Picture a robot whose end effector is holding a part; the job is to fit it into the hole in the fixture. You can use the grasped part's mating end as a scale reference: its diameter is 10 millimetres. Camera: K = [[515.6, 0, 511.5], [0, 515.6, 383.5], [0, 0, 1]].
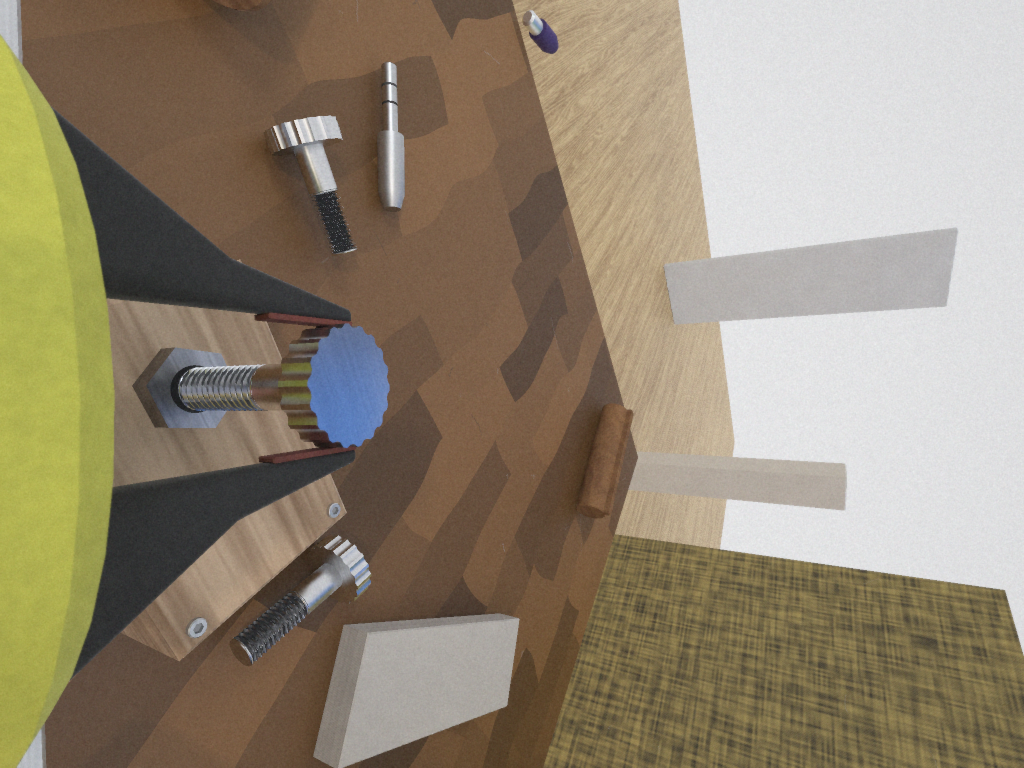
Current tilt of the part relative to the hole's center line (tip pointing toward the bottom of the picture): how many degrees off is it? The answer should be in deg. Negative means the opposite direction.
1

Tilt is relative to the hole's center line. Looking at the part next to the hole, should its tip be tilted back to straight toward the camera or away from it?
Its tip should be tilted back away from the camera.

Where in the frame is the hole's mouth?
[196, 389]

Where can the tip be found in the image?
[198, 389]

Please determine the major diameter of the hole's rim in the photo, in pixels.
50

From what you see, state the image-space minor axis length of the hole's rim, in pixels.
48

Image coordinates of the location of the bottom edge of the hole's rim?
[196, 413]

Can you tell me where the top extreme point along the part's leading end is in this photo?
[197, 367]

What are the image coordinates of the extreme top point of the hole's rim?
[195, 365]

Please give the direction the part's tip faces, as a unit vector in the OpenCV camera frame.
[-0.93, 0.02, 0.37]

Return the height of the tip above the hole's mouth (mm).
0.9

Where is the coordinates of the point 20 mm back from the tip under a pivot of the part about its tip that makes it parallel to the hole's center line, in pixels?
[252, 388]

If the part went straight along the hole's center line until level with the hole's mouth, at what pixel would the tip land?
[196, 389]

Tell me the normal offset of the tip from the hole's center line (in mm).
0.0
